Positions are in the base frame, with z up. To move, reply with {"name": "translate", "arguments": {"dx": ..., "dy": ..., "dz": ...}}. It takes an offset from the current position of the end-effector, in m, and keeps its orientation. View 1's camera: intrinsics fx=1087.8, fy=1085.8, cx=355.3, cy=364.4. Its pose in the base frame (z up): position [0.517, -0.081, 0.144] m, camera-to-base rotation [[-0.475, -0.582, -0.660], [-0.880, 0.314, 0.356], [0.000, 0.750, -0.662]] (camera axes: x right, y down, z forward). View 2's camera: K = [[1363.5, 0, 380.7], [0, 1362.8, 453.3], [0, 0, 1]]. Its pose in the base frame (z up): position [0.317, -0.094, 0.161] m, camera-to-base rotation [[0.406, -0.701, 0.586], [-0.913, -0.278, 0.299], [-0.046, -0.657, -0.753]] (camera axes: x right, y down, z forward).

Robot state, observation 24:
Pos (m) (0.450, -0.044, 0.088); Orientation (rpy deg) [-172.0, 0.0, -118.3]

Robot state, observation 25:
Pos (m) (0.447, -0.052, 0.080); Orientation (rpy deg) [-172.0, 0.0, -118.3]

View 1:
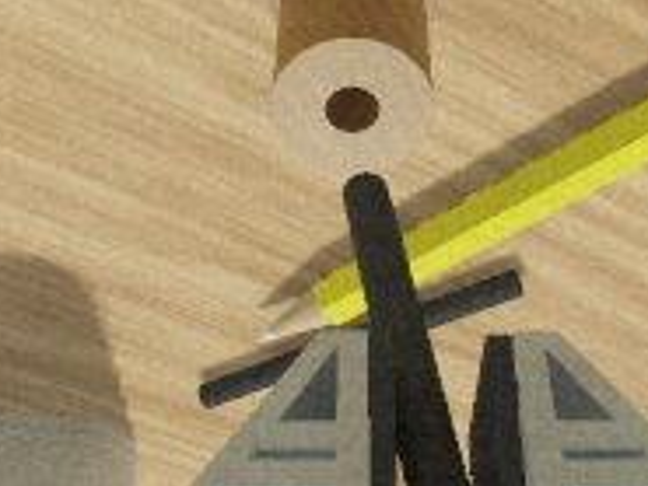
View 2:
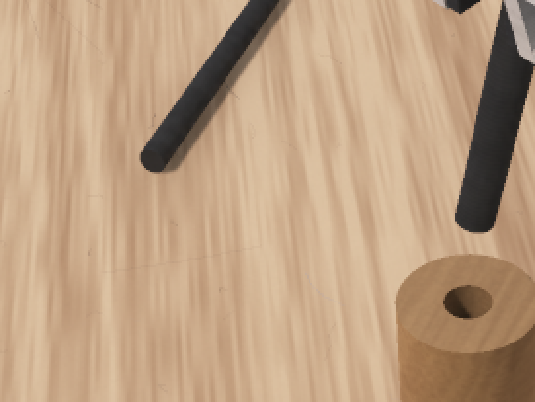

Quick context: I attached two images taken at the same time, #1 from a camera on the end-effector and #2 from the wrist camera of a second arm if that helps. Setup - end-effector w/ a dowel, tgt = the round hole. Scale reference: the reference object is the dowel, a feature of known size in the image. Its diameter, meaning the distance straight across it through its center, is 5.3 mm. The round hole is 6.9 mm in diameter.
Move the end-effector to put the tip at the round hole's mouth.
{"name": "translate", "arguments": {"dx": 0.001, "dy": 0.001, "dz": -0.016}}
